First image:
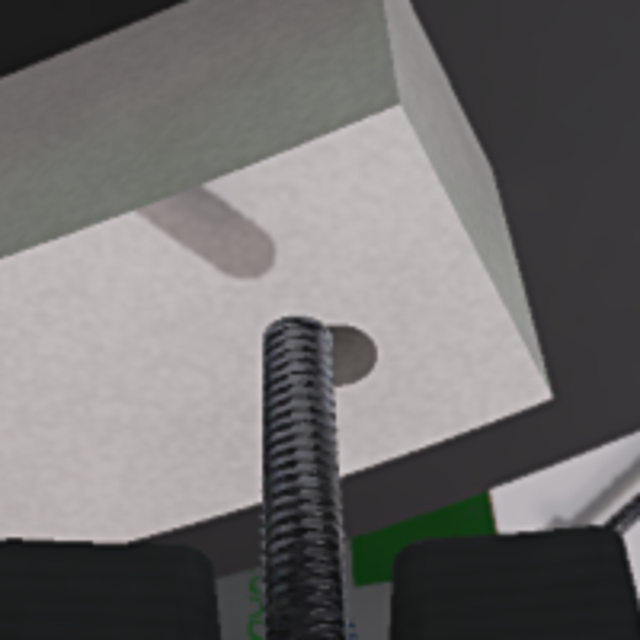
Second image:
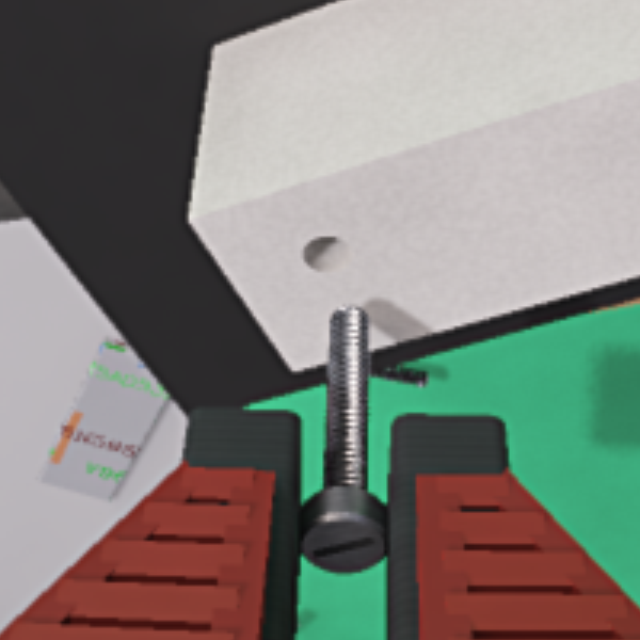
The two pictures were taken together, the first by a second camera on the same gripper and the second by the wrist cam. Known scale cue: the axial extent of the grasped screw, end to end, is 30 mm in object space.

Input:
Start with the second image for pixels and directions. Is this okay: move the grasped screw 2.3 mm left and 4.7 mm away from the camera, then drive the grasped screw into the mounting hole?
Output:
Not yet. That move goes the wrong way. Swing the grasped screw's rear end 8 deg away from the camera, pivoting on its leading end. Move the grasped screw 2.3 mm left and 4.7 mm towards the camera. Then guide it straight in.
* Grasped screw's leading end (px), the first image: x=297, y=337
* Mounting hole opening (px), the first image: x=336, y=356
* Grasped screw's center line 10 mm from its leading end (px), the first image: x=300, y=472
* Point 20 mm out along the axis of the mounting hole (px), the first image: x=349, y=598
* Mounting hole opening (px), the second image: x=327, y=255
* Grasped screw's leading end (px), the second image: x=349, y=319
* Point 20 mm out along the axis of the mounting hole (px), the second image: x=322, y=412
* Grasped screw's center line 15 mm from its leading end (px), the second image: x=346, y=423
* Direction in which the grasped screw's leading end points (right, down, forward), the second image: [0.03, -0.64, 0.77]
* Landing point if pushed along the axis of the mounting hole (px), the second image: x=350, y=289
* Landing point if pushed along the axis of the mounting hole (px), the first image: x=296, y=294
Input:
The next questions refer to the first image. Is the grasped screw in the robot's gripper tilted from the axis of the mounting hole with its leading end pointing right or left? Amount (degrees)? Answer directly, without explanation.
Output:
0 deg
